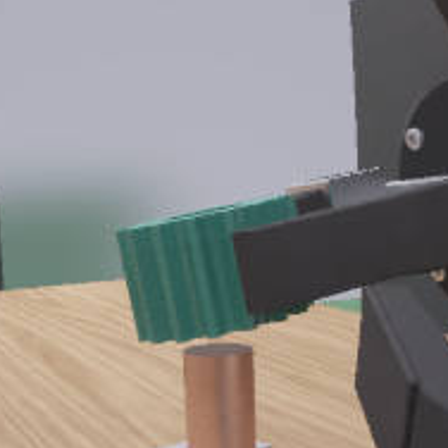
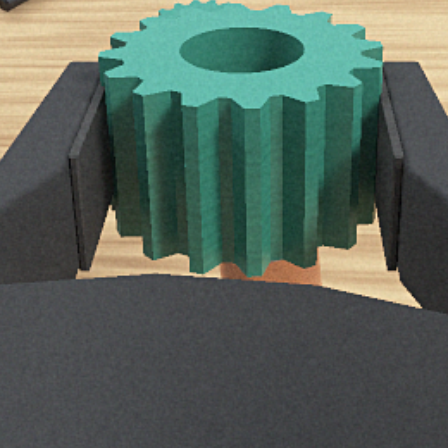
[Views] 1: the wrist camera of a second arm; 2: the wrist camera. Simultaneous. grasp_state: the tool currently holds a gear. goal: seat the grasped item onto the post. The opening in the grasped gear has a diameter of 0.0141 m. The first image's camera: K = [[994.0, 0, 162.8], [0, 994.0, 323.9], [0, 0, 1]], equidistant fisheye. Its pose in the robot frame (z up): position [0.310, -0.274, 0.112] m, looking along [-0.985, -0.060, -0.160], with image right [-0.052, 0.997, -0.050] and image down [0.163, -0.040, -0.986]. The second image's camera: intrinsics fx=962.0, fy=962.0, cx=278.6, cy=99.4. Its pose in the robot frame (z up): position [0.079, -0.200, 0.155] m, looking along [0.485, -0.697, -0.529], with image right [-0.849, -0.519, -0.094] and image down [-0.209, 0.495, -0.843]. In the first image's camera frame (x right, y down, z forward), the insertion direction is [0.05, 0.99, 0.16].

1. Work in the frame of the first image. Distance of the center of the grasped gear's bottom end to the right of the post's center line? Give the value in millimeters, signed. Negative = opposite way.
1.7
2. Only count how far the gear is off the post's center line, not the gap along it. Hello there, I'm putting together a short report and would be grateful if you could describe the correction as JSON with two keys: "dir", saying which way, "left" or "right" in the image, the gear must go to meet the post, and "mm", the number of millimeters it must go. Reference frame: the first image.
{"dir": "left", "mm": 1.7}
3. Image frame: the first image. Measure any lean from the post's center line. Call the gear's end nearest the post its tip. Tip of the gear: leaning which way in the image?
Right
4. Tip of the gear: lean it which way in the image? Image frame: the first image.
Left
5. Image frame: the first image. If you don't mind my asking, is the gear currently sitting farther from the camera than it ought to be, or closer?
closer
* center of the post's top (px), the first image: (218, 349)
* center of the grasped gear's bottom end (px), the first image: (226, 321)
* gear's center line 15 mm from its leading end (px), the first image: (209, 238)
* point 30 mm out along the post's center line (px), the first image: (210, 181)
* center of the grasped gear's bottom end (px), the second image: (244, 200)
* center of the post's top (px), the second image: (265, 228)
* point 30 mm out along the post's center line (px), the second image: (236, 15)
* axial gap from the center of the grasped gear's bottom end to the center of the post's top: 5.3 mm
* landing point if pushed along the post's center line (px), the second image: (249, 233)
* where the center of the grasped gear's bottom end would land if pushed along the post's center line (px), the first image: (227, 350)
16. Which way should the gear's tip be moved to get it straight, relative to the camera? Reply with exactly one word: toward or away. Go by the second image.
away
